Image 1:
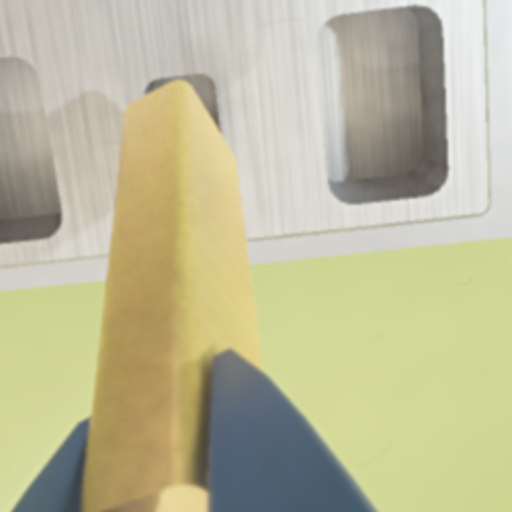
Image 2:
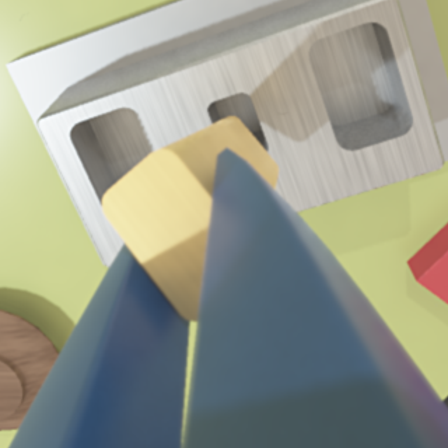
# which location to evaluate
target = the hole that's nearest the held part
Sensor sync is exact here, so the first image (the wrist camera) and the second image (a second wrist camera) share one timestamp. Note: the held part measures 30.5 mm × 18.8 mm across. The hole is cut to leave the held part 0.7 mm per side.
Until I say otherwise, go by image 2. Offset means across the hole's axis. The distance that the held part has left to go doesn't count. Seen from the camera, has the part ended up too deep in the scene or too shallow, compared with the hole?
Too deep
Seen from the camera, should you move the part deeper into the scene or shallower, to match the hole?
Shallower
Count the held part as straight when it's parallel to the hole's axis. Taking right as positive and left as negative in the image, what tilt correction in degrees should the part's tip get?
-6°
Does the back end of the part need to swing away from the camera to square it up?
Yes
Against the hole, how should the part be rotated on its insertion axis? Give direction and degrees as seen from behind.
Clockwise 22°
